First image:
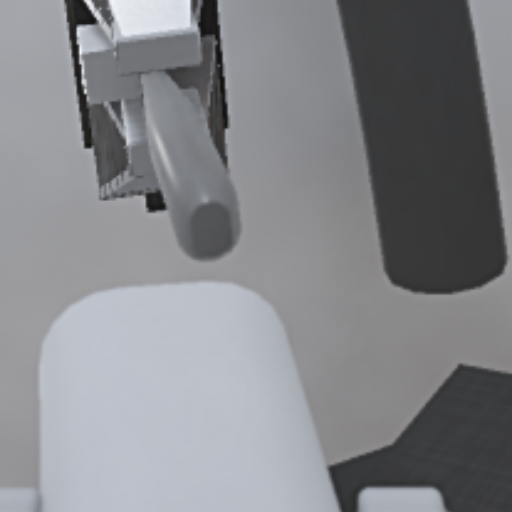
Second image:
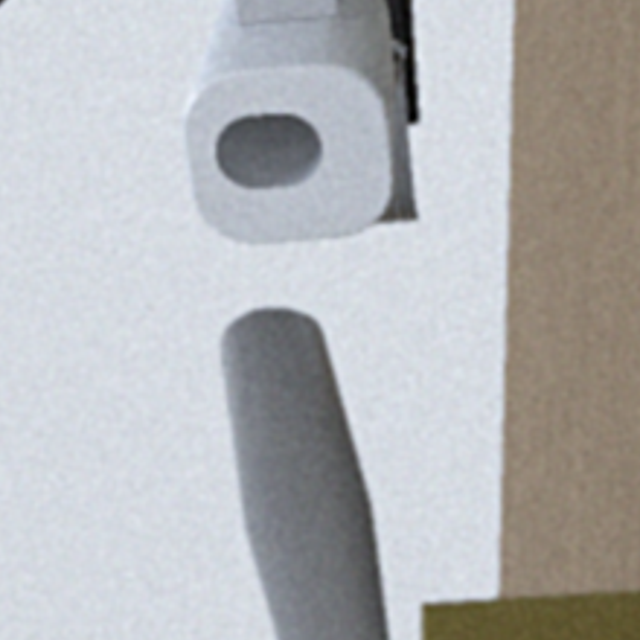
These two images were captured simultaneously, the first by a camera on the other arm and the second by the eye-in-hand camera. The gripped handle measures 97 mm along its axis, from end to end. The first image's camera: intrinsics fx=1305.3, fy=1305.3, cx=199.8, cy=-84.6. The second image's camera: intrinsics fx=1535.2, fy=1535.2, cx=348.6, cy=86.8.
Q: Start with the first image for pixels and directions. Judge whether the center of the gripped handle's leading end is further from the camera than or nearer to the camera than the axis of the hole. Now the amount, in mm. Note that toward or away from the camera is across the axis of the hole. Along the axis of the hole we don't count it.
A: 2.3 mm further
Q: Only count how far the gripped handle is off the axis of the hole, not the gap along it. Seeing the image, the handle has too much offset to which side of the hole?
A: The right
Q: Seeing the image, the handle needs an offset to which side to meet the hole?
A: The left
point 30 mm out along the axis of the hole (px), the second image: (247, 266)
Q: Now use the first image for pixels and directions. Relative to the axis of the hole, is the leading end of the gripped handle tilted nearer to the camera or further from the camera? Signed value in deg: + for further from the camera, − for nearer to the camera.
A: -9.7
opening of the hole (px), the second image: (268, 151)
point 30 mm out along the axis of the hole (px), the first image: (130, 212)
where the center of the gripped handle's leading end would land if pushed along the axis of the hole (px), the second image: (284, 218)
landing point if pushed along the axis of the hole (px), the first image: (248, 378)
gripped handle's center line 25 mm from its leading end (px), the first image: (184, 160)
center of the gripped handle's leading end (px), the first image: (211, 229)
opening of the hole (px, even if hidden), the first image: (153, 378)
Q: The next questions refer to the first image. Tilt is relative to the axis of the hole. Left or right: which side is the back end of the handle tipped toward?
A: Left
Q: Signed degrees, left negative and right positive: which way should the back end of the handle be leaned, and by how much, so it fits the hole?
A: +2.4°
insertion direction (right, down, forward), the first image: [0.12, 0.30, -0.95]
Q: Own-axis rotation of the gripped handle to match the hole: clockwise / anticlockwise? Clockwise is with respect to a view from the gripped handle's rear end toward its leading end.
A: anticlockwise
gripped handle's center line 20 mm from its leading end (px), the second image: (289, 425)
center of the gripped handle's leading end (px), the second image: (268, 326)
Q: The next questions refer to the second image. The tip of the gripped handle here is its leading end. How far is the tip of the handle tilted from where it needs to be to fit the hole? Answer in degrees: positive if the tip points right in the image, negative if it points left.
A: -9.4°
